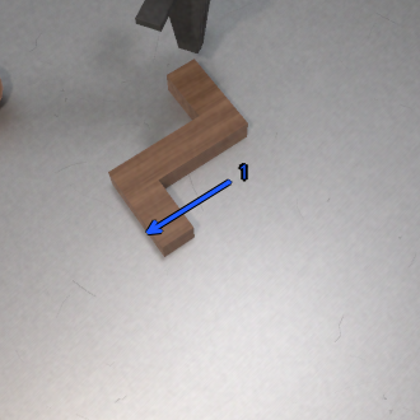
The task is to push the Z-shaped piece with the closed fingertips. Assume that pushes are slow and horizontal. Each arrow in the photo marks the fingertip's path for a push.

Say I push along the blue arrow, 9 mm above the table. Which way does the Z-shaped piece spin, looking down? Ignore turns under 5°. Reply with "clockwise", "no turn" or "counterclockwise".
clockwise
